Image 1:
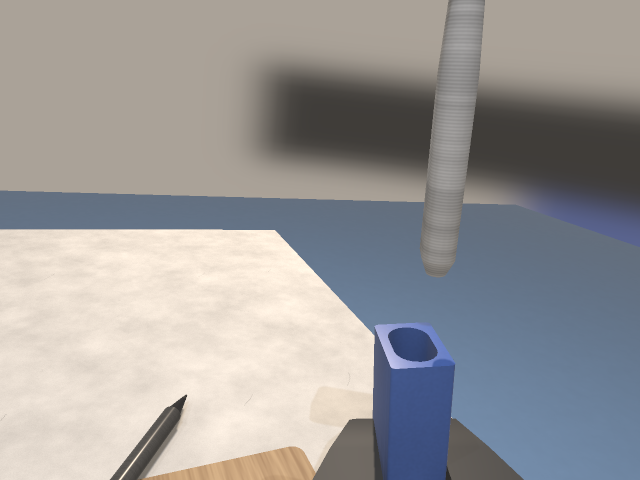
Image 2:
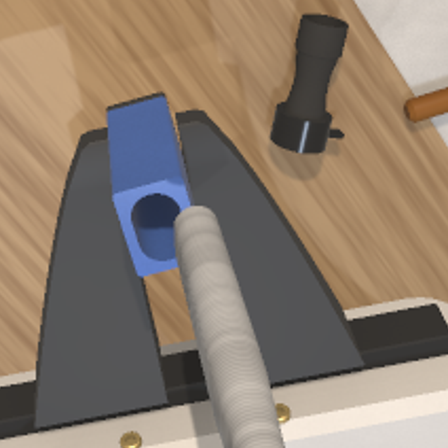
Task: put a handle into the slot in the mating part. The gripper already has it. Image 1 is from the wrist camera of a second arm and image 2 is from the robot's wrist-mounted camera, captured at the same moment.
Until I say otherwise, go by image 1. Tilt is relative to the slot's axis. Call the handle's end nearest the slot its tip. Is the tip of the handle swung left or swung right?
It's swung left.
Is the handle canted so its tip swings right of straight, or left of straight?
Left
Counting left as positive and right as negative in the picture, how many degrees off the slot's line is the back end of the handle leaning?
-3°
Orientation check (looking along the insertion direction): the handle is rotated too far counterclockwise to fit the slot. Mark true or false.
False
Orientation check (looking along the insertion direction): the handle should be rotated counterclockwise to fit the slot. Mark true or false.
True
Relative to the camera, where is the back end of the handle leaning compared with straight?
Toward the camera
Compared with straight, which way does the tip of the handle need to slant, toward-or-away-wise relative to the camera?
Toward the camera
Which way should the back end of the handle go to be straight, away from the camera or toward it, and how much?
Away from the camera, 2 degrees.
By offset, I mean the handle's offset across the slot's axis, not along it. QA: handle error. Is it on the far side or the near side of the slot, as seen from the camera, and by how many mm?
Far side, 8.7 mm
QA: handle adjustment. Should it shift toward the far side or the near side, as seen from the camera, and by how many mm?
Near side, 8.7 mm
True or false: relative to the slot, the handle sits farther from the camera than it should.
True
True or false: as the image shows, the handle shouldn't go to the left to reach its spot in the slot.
False
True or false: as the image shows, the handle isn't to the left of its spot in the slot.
True
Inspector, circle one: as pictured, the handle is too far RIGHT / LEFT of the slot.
Right
